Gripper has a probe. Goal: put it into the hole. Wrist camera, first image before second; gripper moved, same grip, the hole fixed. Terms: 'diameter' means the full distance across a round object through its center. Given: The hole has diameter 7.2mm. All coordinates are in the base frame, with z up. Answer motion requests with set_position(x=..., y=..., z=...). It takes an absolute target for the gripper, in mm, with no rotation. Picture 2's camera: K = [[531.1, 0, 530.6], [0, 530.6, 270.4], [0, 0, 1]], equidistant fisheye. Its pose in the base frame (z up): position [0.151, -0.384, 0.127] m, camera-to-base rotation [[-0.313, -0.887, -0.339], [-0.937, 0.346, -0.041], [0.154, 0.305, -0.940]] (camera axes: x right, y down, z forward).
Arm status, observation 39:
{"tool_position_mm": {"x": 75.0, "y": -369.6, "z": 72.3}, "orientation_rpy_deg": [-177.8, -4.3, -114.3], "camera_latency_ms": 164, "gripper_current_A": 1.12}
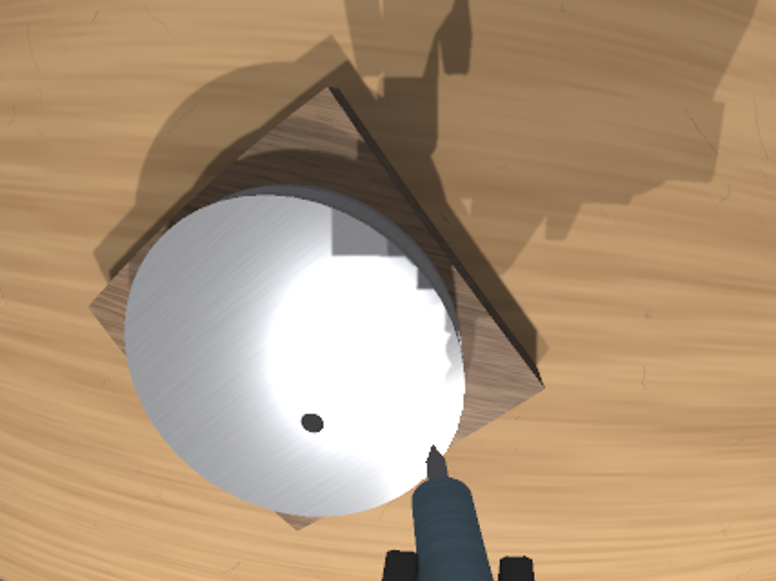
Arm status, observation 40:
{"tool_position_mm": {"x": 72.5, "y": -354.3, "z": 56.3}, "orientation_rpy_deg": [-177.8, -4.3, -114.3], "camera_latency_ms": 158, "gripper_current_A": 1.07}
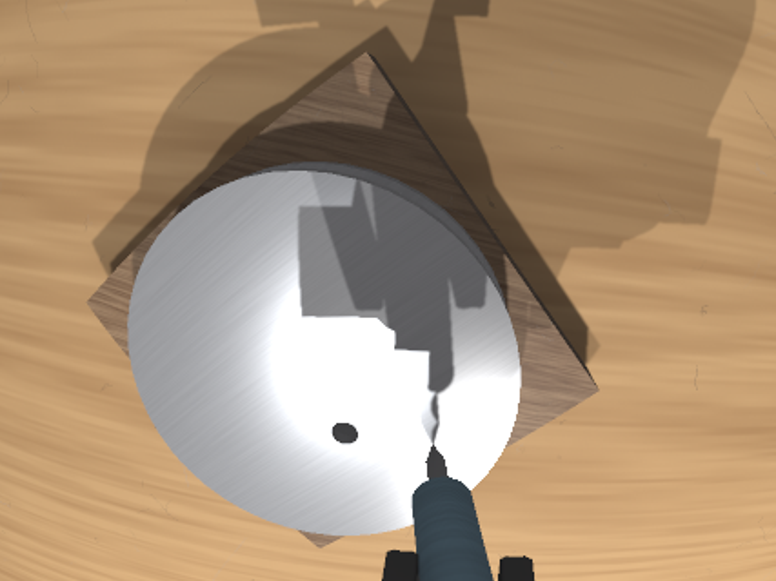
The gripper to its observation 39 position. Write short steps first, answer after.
Now at {"x": 72.5, "y": -354.3, "z": 56.3}
Move by {"x": 2.5, "y": -15.3, "z": 16.0}
x: 72.5 + 2.5 = 75.0
y: -354.3 - 15.3 = -369.6
z: 56.3 + 16.0 = 72.3
Final answer: set_position(x=75.0, y=-369.6, z=72.3)
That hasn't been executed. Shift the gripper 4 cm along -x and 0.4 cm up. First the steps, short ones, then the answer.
Now at {"x": 72.5, "y": -354.3, "z": 56.3}
Move by {"x": -40.0, "y": 0.0, "z": 4.0}
x: 72.5 - 40.0 = 32.5
y: -354.3 + 0.0 = -354.3
z: 56.3 + 4.0 = 60.3
Final answer: set_position(x=32.5, y=-354.3, z=60.3)
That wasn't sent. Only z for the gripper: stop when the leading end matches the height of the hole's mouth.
set_position(x=72.5, y=-354.3, z=56.1)
